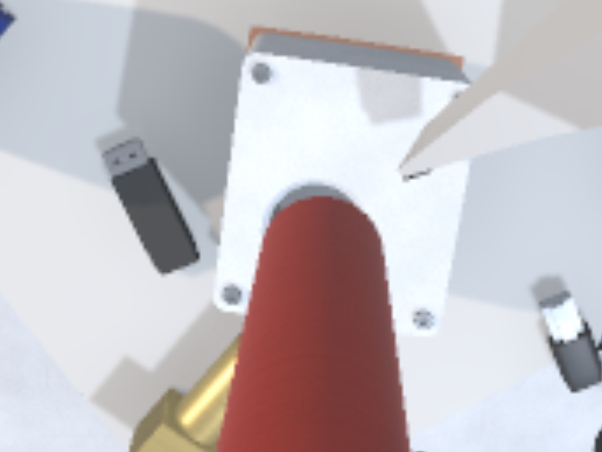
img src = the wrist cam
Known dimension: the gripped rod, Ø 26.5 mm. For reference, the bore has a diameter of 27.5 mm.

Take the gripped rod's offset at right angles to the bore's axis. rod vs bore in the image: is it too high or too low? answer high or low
high
